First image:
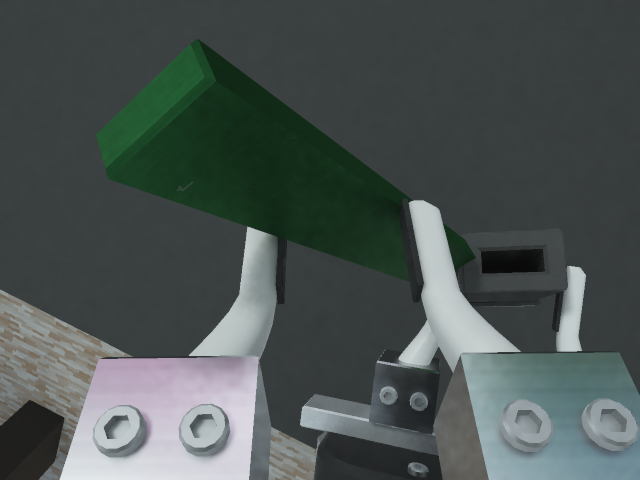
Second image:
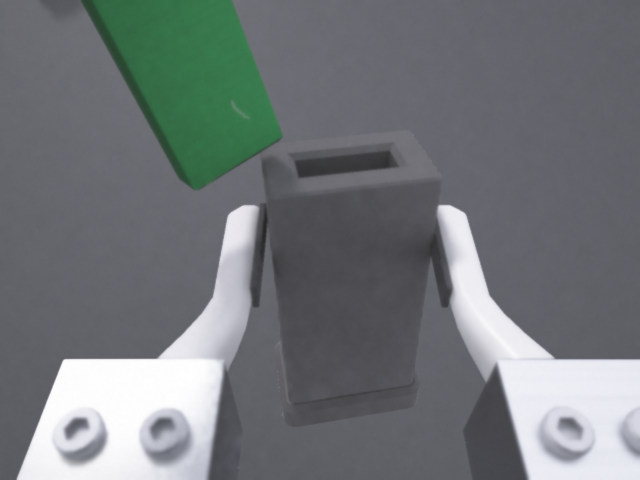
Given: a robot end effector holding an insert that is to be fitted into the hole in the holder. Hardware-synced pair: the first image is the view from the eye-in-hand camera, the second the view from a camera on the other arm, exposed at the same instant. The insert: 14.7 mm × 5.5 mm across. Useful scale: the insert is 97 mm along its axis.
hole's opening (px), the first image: (512, 260)
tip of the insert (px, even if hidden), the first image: (445, 264)
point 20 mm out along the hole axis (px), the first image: (523, 248)
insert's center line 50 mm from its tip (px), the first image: (363, 220)
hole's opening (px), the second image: (346, 159)
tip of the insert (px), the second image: (233, 161)
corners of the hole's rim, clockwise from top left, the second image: (293, 155), (390, 145), (401, 163), (298, 175)
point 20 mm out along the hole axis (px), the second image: (347, 15)
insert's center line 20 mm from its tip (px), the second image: (166, 16)
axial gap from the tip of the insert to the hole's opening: 2 mm
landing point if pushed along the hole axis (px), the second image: (234, 172)
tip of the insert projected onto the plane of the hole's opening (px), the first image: (446, 264)
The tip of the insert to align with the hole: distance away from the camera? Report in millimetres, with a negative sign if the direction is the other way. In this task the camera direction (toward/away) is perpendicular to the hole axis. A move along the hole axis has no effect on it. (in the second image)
2
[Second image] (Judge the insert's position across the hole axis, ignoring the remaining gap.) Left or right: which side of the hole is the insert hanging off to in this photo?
left
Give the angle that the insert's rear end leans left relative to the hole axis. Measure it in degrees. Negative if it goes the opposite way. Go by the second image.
15
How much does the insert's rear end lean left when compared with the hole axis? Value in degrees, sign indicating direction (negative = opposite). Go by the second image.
15
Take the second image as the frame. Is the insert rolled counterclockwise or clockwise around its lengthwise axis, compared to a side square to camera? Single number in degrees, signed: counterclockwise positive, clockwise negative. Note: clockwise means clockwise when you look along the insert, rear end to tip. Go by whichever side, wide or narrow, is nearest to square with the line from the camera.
18
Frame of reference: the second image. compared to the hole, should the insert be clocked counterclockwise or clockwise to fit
clockwise
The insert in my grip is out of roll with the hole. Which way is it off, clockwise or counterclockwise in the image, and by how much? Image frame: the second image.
Counterclockwise, by 27°.
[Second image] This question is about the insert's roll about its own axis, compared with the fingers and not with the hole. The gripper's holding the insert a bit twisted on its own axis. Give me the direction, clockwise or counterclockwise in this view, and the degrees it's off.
Counterclockwise, 26°
